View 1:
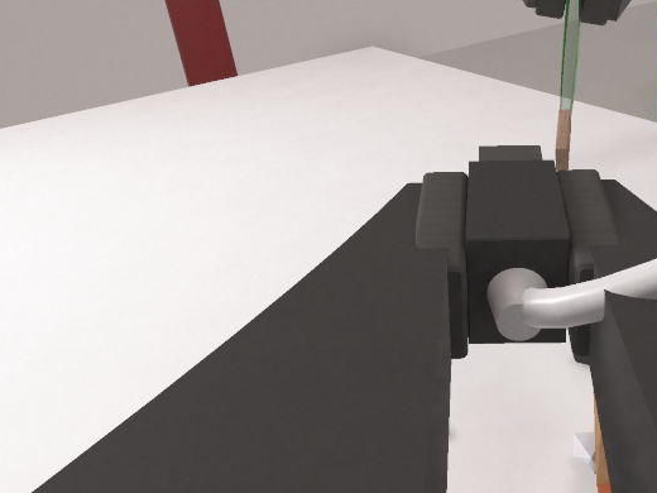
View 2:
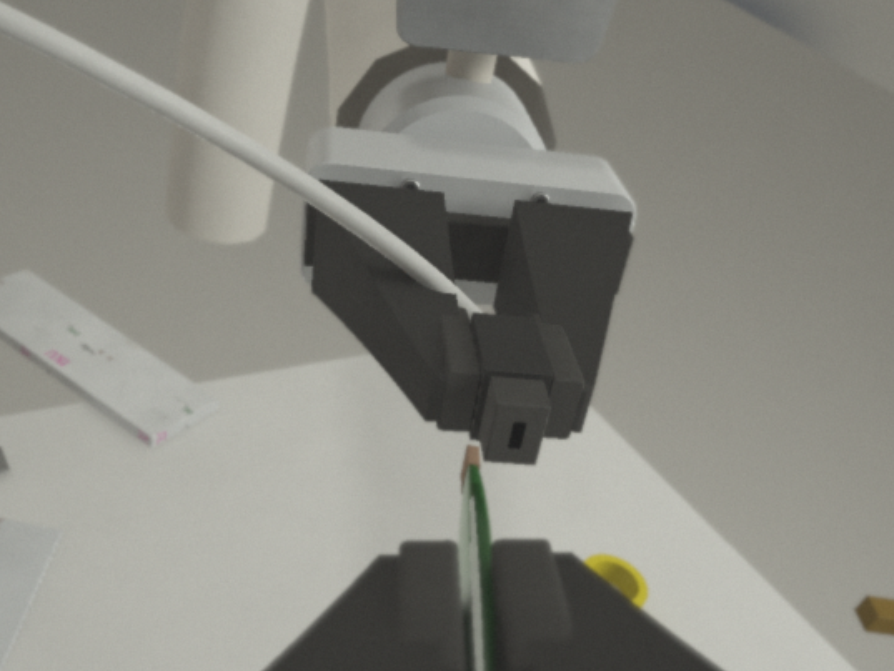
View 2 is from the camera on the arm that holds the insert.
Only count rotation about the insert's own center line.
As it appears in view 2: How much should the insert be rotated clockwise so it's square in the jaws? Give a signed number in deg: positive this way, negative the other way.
-12
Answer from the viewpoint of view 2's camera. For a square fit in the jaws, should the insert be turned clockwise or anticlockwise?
Anticlockwise
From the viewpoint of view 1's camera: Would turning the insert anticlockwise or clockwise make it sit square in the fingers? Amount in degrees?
12° clockwise
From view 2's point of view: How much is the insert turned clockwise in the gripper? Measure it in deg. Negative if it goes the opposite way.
12
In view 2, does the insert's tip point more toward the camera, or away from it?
Away
